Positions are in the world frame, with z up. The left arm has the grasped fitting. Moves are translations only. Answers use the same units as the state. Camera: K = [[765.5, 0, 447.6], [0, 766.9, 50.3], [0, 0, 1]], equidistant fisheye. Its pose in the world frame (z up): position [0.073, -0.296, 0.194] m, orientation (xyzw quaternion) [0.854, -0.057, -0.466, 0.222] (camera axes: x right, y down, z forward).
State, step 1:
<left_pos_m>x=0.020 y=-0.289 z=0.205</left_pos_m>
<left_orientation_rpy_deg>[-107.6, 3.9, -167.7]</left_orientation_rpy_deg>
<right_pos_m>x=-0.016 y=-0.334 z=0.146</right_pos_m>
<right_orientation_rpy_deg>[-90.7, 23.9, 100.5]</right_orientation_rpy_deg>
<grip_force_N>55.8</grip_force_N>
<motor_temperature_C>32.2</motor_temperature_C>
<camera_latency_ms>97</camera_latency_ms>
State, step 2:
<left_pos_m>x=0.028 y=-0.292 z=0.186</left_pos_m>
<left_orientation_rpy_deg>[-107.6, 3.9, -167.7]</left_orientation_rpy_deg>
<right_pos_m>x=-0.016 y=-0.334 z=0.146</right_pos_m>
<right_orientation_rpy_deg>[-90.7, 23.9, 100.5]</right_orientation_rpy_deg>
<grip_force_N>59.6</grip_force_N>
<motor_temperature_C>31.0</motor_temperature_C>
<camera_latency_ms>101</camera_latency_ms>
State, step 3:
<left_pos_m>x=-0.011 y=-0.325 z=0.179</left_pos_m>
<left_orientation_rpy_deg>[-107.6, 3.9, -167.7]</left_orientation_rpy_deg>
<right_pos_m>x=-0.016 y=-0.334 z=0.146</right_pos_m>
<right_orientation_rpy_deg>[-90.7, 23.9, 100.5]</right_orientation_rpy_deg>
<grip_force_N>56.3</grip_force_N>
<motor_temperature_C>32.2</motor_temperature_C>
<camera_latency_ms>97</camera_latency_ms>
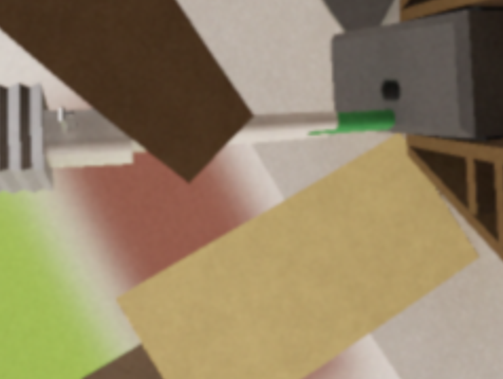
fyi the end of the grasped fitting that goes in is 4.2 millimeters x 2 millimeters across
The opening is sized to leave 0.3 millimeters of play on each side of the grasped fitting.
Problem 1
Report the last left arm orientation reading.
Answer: [-107.6, 3.9, -167.7]
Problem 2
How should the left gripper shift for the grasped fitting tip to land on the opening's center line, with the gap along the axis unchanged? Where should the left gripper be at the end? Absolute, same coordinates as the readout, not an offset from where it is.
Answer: x=-0.012 y=-0.322 z=0.178
